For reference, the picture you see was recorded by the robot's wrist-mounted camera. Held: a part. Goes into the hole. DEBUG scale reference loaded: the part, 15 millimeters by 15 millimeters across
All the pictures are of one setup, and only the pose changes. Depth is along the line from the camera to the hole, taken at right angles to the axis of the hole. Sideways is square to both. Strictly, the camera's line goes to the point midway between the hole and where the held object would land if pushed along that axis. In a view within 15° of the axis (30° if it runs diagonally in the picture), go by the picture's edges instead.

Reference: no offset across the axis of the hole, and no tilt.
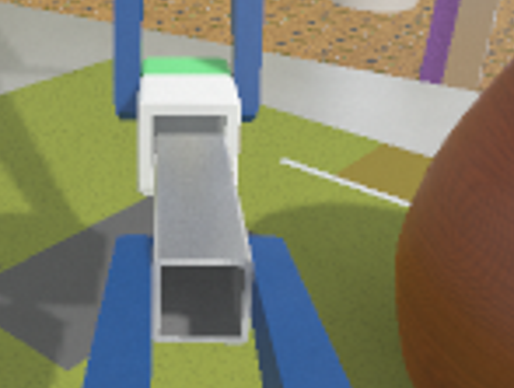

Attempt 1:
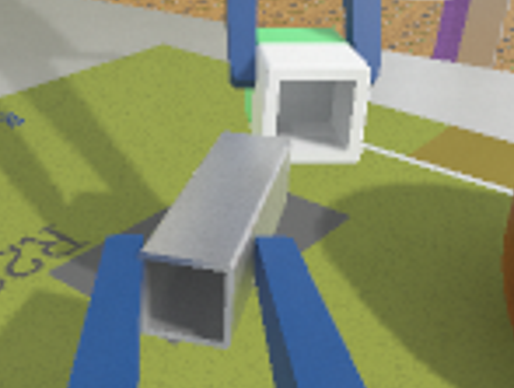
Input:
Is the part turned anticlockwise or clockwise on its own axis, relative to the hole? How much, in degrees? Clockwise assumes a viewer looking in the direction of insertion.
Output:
0°

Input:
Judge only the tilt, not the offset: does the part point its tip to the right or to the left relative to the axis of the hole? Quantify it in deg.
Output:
Right, 16°

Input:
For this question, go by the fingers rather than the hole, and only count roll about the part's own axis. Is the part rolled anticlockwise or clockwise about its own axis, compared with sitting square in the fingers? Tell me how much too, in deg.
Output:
0°

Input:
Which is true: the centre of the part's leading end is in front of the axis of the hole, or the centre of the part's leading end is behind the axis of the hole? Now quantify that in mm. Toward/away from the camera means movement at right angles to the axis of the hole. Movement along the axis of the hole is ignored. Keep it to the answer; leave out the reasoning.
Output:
Behind, 0.2 mm

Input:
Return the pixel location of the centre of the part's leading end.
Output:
(253, 168)

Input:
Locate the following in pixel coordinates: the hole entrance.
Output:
(314, 116)

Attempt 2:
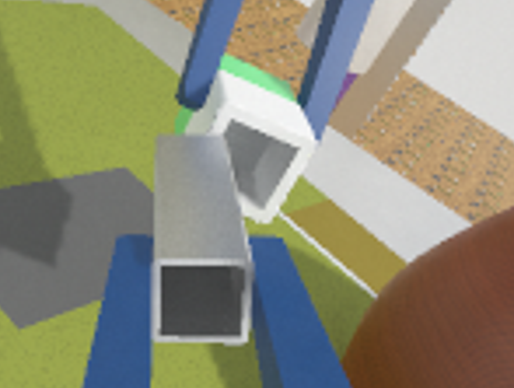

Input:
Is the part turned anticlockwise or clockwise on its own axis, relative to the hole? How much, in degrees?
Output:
Anticlockwise, 25°

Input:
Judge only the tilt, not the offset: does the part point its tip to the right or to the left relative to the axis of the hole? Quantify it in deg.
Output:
0°

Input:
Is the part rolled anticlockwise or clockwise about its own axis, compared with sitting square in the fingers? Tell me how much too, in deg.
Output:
0°

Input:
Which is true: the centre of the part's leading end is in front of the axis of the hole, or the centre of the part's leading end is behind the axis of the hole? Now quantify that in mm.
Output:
In front, 3.2 mm

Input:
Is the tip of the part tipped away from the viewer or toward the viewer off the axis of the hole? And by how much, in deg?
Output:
Away, 3°

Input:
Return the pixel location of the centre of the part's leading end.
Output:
(189, 167)

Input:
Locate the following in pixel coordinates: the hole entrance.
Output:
(247, 166)

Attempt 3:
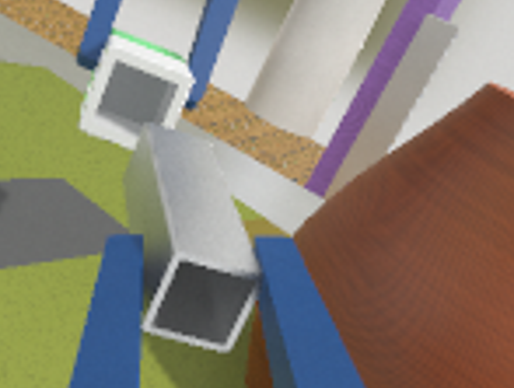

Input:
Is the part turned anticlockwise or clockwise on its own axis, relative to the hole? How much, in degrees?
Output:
Anticlockwise, 2°

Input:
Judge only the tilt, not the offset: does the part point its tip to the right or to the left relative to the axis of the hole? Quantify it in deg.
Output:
Left, 3°

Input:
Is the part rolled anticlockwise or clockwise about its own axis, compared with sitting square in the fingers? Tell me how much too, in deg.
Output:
Clockwise, 21°

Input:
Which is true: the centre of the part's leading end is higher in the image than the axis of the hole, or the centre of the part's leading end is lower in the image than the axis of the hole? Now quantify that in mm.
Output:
Lower, 6.7 mm

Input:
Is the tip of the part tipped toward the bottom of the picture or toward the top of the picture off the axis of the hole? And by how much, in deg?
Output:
Up, 8°

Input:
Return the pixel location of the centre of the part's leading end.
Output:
(165, 162)

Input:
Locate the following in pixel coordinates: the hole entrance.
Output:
(135, 103)

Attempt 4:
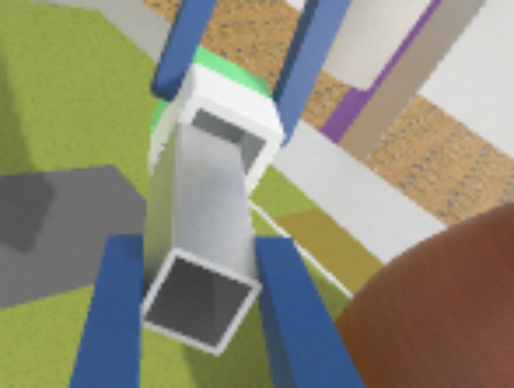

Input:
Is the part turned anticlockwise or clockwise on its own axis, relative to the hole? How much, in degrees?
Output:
Anticlockwise, 2°

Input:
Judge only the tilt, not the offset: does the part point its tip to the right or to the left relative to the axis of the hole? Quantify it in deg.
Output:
Right, 1°

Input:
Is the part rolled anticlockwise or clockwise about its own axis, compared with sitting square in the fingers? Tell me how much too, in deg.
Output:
Clockwise, 24°

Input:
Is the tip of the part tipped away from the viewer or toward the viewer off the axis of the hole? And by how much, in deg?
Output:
Away, 1°

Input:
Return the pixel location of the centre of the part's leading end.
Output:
(194, 163)

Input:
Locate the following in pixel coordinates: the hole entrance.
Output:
(215, 156)

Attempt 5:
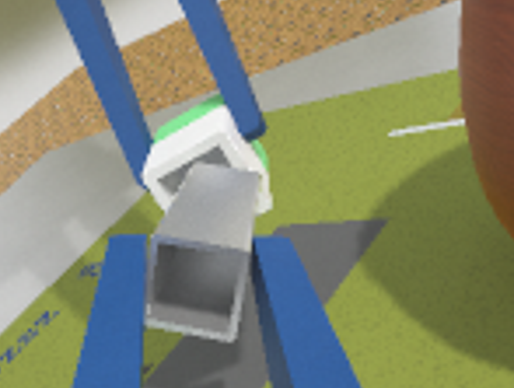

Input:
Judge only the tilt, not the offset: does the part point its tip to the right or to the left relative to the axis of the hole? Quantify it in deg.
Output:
Right, 4°

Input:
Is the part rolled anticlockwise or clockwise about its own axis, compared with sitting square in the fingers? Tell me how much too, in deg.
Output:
Clockwise, 7°

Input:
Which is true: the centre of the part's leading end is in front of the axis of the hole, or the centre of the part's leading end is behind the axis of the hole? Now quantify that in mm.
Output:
In front, 2.7 mm

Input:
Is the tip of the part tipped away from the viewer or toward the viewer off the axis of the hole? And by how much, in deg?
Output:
Away, 7°

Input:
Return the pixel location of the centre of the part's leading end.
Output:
(222, 200)

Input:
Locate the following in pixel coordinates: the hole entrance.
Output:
(206, 191)

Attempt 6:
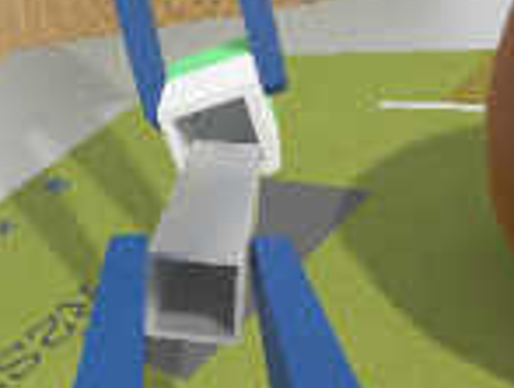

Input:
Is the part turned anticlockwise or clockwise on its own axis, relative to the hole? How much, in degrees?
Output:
Clockwise, 21°

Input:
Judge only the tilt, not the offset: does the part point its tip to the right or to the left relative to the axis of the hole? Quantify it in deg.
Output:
Right, 4°

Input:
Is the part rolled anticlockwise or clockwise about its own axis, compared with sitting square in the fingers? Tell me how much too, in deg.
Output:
0°

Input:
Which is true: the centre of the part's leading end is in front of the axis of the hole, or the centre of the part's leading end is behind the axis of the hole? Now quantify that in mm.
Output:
Behind, 3.5 mm

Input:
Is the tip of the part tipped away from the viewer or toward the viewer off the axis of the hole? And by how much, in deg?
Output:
Away, 4°

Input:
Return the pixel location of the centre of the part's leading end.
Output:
(224, 175)

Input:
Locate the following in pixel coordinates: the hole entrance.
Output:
(219, 140)

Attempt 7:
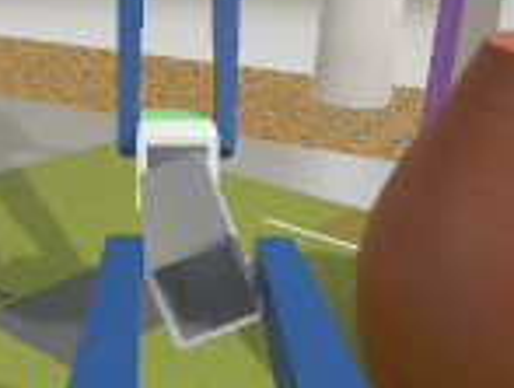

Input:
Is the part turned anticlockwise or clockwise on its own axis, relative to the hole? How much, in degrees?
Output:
Anticlockwise, 23°

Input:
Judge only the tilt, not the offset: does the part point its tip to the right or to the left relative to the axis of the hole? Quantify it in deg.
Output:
Left, 2°

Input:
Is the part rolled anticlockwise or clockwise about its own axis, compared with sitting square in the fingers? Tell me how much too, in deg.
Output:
Anticlockwise, 23°

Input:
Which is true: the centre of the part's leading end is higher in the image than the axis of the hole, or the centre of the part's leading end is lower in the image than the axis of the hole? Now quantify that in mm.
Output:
Higher, 8.4 mm

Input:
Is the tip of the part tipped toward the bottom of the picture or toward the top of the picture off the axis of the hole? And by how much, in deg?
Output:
0°

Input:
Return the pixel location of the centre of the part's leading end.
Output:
(182, 192)

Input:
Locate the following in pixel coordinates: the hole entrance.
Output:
(177, 174)
